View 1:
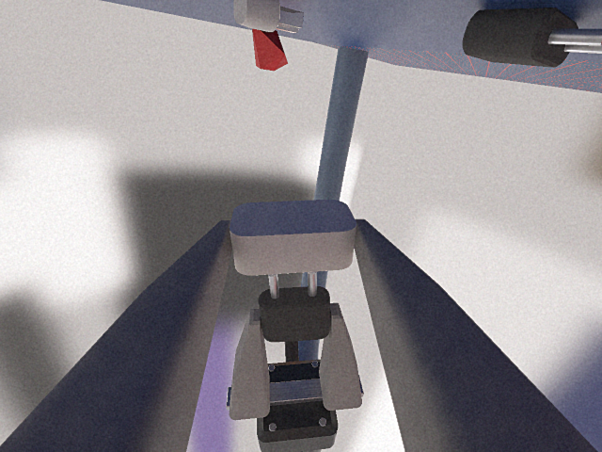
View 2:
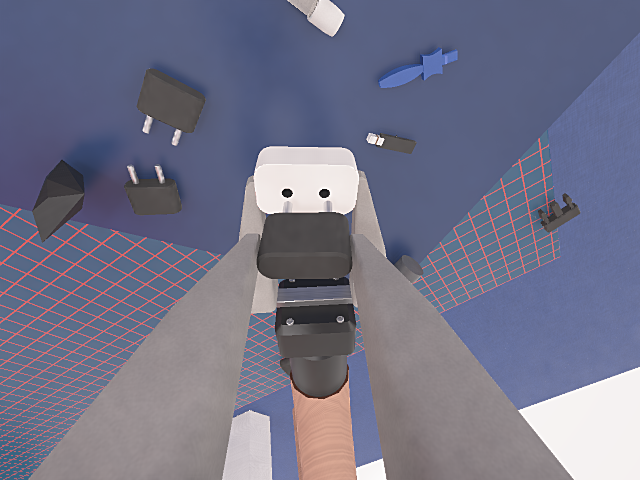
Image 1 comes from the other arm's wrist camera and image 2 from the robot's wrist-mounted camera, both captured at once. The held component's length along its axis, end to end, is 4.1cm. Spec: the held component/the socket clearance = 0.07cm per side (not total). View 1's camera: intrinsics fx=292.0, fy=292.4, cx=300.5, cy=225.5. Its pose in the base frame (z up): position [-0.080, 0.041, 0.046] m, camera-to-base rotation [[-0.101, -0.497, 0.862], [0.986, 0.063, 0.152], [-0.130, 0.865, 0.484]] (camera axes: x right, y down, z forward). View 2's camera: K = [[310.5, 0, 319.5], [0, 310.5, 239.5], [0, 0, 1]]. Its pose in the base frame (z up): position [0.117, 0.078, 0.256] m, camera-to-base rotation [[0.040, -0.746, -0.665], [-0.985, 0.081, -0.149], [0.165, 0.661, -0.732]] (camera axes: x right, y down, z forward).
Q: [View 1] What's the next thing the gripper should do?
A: Tilt the held component's back end 2.4 degrees to the left, pivoting on its tip. Twist it 3.1 degrees clockwise, as seen from its back end. Shift the held component 1 mm to the right and 2 mm nearer to the camera. Then slide it straight in.
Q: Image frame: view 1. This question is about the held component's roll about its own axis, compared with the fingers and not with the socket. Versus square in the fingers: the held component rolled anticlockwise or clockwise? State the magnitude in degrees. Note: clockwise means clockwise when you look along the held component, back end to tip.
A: Anticlockwise, 3.1 degrees
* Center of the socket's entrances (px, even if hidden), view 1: (294, 254)
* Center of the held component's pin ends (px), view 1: (292, 272)
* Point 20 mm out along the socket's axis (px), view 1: (294, 286)
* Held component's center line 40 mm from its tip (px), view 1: (296, 329)
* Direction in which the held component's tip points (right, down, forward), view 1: [-0.04, -0.87, -0.49]
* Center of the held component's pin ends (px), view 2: (308, 203)
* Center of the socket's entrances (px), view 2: (305, 193)
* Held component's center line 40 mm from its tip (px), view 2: (304, 265)
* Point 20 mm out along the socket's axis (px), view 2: (305, 216)
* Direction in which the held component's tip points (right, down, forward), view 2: [0.01, -0.68, 0.73]
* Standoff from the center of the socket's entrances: 12 mm
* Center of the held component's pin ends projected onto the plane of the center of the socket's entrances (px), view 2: (307, 190)
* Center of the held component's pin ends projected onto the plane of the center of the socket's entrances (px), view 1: (291, 252)
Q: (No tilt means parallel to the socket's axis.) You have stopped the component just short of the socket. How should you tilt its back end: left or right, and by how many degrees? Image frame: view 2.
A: Right, 2.3°
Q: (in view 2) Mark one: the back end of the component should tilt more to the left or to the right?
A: right
